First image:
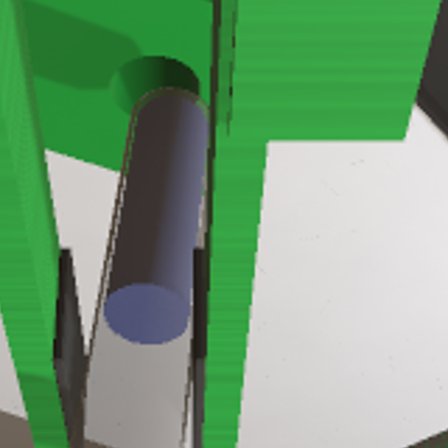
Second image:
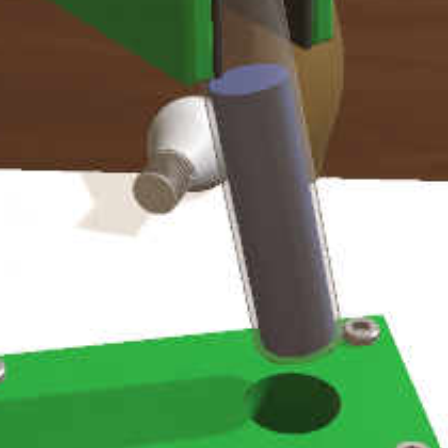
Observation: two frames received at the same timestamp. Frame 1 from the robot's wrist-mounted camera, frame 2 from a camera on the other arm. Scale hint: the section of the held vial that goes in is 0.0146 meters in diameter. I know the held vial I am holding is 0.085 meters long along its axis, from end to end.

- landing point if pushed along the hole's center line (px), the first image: [173, 80]
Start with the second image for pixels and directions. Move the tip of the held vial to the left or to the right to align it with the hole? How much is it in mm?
left, 1.1 mm
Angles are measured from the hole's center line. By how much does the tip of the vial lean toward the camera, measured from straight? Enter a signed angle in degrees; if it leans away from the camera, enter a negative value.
7°
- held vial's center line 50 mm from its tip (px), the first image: [144, 330]
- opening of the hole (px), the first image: [155, 89]
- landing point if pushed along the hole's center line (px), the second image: [299, 388]
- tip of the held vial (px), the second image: [300, 343]
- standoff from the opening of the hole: 9.3 mm
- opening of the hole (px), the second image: [292, 402]
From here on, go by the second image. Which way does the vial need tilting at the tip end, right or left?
Left
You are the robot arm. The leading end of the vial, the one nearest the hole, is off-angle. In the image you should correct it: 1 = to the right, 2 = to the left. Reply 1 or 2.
2
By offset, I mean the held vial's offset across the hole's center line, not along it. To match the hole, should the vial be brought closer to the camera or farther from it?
Closer
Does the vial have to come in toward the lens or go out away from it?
in
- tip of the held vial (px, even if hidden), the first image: [173, 120]
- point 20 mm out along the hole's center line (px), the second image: [294, 303]
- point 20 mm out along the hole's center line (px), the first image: [154, 177]
